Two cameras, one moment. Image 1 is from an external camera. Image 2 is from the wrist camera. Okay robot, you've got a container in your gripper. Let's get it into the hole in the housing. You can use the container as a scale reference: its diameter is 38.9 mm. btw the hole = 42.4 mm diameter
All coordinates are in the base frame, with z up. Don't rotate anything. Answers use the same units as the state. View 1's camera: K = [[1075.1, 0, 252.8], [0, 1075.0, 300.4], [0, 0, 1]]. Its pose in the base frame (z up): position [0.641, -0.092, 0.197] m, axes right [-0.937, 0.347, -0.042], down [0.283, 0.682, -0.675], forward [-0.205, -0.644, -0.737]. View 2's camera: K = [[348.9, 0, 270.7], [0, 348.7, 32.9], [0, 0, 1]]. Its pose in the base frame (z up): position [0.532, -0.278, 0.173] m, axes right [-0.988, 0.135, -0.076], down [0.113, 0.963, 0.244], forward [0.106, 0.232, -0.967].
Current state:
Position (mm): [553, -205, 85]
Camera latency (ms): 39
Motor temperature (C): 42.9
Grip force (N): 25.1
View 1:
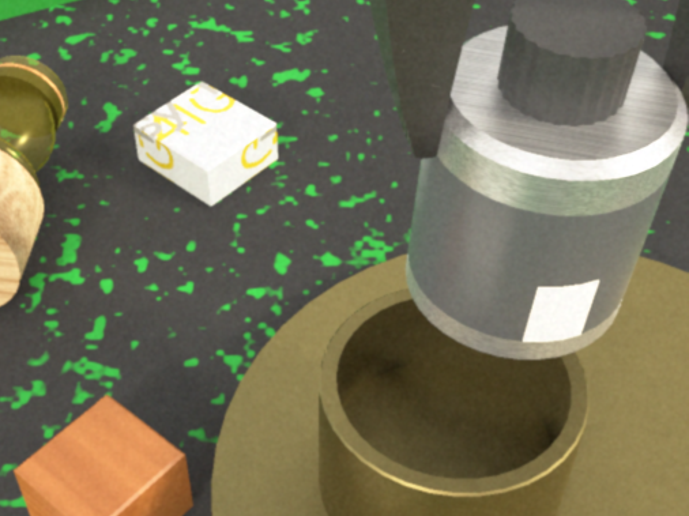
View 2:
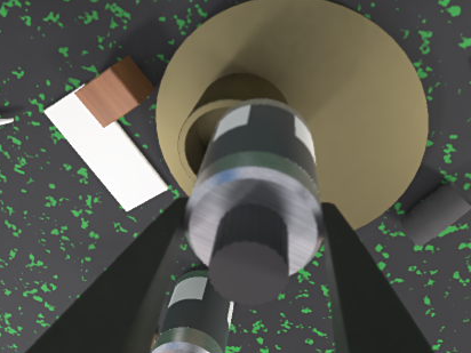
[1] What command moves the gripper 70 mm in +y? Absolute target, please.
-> [553, -135, 85]
